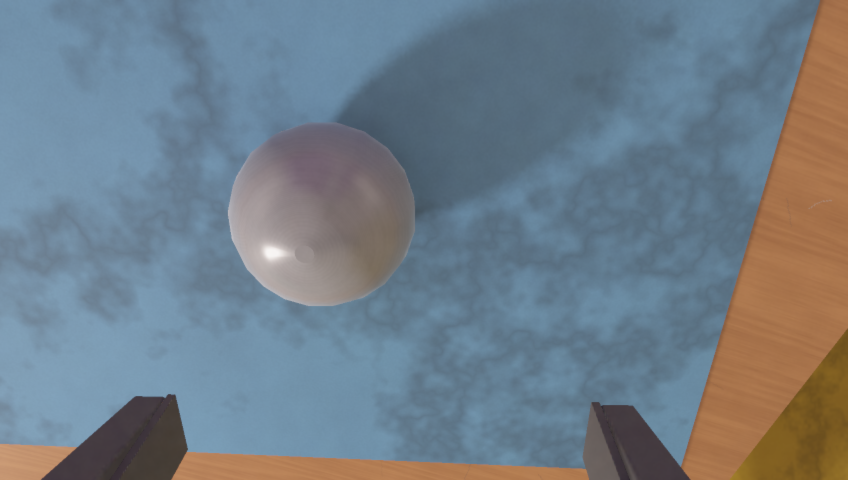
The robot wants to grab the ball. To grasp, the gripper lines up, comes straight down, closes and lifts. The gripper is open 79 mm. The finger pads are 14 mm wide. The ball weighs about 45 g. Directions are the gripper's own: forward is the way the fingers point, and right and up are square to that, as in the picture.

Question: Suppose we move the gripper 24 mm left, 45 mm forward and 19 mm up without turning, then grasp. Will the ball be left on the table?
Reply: Yes

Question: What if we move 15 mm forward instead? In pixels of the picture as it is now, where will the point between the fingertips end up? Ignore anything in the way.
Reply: (389, 377)

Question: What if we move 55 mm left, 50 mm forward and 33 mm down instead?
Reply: (221, 387)

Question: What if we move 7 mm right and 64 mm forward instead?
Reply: (424, 274)

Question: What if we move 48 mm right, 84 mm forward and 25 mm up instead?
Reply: (558, 176)
